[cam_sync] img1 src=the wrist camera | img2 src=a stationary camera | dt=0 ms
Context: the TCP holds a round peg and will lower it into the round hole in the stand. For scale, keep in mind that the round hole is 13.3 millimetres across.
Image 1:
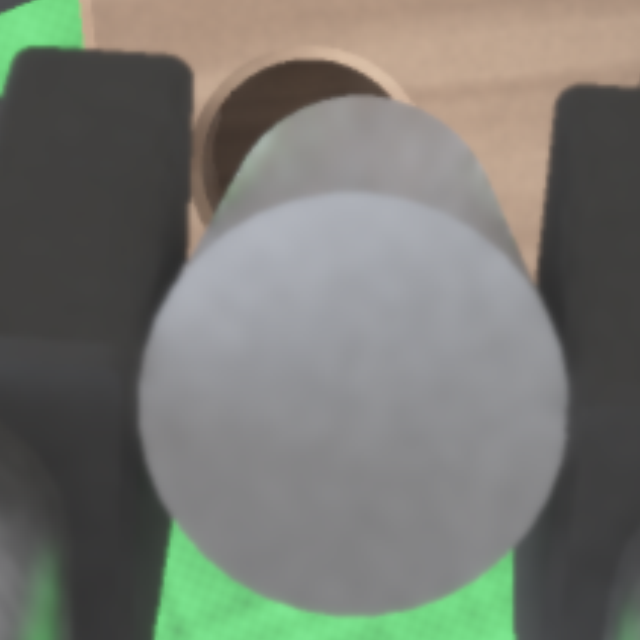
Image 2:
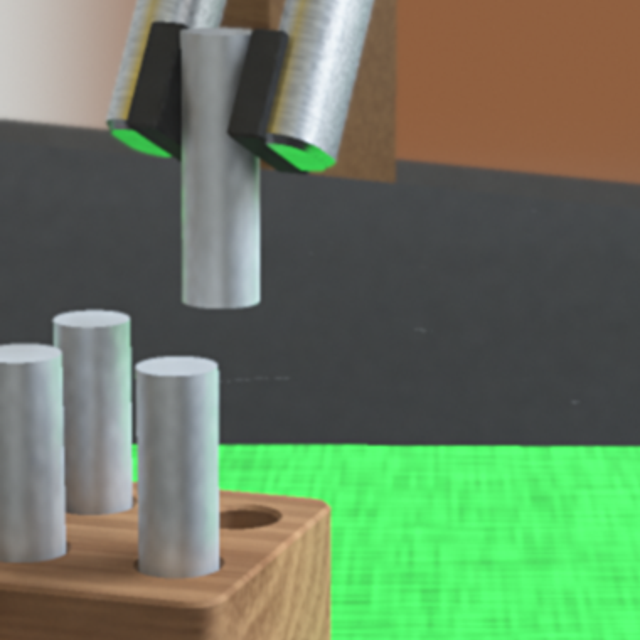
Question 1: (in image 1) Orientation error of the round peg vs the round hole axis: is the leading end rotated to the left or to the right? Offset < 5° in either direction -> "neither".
neither
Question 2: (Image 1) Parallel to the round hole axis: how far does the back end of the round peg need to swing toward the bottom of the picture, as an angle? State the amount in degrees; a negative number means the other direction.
-1
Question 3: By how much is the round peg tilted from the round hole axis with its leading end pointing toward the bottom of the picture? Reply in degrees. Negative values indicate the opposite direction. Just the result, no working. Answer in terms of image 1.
-1
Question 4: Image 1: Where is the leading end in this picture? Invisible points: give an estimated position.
(361, 232)
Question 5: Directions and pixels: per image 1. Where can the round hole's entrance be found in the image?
(308, 166)
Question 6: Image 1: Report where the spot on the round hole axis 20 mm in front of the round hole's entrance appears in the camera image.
(298, 193)
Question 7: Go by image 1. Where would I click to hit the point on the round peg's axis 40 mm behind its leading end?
(354, 370)
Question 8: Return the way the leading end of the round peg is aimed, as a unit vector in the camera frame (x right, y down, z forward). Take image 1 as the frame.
[0.06, -0.06, 1.00]
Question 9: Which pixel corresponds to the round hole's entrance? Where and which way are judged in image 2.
(239, 516)
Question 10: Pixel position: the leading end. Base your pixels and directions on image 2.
(220, 300)
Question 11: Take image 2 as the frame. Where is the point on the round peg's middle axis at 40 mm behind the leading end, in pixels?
(220, 70)
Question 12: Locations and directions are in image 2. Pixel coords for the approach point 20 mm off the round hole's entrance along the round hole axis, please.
(239, 406)
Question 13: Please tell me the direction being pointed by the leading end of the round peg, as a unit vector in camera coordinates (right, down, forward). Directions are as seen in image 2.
[-0.04, 0.98, 0.20]
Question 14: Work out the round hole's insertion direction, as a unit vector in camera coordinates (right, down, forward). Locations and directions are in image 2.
[-0.03, 0.98, 0.21]
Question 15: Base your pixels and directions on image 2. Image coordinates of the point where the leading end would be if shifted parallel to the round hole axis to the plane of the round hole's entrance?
(222, 513)
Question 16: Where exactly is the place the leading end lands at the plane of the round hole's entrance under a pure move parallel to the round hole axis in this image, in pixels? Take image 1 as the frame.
(366, 171)
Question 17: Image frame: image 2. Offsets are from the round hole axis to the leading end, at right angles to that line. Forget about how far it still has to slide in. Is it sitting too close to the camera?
No
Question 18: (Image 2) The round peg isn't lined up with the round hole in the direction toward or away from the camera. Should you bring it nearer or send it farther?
Nearer
